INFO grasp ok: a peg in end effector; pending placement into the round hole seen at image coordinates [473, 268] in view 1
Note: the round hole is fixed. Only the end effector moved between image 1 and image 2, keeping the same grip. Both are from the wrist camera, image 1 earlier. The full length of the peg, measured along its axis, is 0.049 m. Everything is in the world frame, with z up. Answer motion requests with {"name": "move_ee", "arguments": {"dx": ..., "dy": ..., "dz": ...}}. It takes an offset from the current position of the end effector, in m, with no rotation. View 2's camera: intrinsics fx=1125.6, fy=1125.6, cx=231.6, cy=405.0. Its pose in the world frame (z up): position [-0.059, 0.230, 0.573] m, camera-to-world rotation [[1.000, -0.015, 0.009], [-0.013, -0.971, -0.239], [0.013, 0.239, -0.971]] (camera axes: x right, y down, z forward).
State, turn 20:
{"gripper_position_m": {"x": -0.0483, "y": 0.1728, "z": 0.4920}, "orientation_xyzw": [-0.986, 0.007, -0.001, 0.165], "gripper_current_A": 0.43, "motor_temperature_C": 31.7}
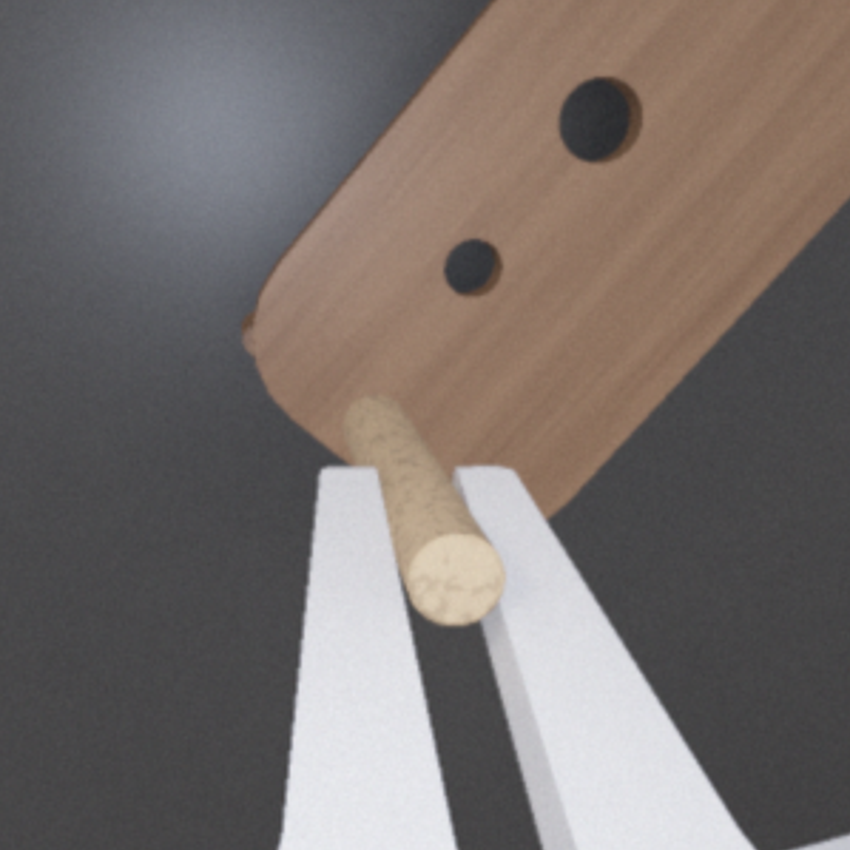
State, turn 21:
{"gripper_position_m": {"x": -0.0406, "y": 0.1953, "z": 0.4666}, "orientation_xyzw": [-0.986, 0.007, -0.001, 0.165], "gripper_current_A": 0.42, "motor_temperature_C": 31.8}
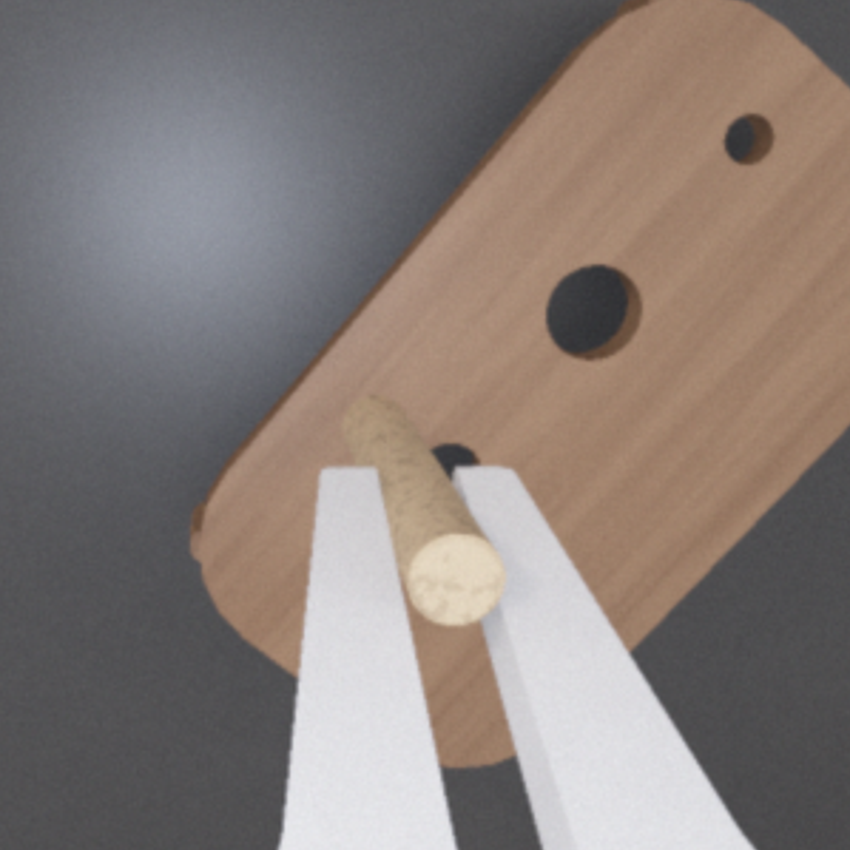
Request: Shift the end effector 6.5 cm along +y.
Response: {"name": "move_ee", "arguments": {"dx": 0.0000, "dy": 0.0650, "dz": 0.0000}}
